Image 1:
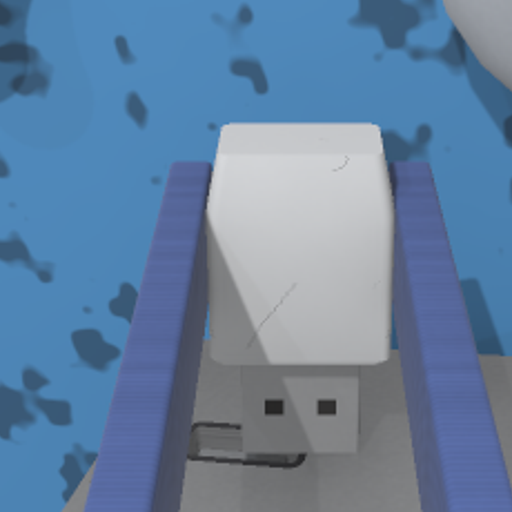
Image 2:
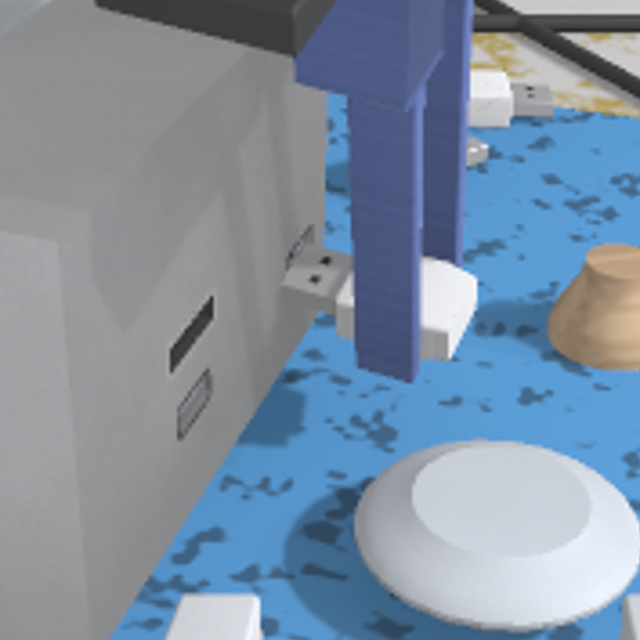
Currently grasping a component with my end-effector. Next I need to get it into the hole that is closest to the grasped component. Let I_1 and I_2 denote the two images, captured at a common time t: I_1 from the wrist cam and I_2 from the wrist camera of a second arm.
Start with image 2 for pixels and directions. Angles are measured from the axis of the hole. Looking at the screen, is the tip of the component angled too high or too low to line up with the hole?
Too high

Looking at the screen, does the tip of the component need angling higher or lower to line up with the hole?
Lower

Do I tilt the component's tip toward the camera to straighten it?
Yes.

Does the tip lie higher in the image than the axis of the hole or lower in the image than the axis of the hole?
lower

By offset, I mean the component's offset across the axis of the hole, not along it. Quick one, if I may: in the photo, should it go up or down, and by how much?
Up, 3.3 mm

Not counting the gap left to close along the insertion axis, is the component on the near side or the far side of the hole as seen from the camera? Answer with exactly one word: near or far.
near

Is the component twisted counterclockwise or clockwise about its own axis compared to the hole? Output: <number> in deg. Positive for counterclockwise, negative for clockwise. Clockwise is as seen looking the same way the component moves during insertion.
+15
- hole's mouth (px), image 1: [243, 444]
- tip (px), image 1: [300, 442]
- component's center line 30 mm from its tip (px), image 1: [300, 177]
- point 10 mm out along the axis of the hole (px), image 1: [232, 364]
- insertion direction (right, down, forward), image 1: [0.10, 0.90, 0.43]
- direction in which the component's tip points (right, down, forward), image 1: [0.00, 0.91, 0.41]
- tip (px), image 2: [293, 270]
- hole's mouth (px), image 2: [300, 254]
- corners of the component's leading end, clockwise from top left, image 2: [305, 241], [306, 258], [280, 300], [279, 283]
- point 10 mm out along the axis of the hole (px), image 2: [350, 263]
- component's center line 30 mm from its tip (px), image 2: [443, 313]
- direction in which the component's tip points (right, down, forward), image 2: [-0.94, -0.28, 0.21]
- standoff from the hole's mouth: 0.8 mm
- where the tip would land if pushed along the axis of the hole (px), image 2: [289, 270]
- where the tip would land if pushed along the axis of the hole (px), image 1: [301, 448]
